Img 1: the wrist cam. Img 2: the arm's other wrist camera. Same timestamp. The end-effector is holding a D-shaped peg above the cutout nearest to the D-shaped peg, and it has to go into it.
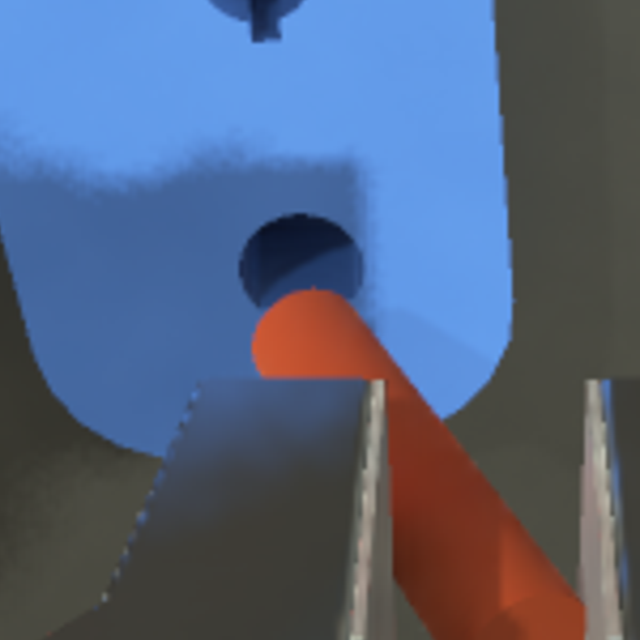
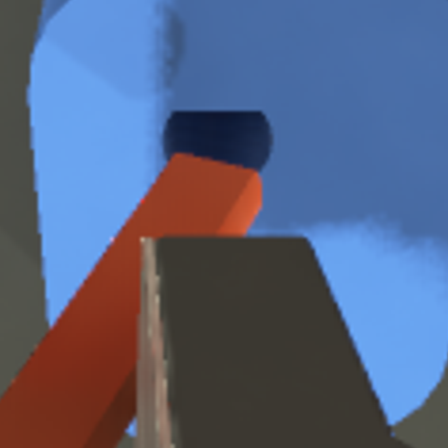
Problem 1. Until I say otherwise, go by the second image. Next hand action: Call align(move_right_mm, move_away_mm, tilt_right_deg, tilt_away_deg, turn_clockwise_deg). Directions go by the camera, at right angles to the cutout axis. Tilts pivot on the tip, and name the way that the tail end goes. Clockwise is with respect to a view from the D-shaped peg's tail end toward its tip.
align(0.2, 0.9, 19, 0, -4)
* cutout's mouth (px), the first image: [301, 270]
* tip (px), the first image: [307, 340]
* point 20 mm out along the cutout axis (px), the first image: [305, 433]
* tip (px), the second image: [213, 186]
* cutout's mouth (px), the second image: [217, 141]
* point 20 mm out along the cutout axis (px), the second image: [213, 293]
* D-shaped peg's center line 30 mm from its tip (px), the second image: [47, 440]
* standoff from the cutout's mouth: 7.9 mm
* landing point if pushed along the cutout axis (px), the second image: [215, 131]
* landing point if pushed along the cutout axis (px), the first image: [305, 281]
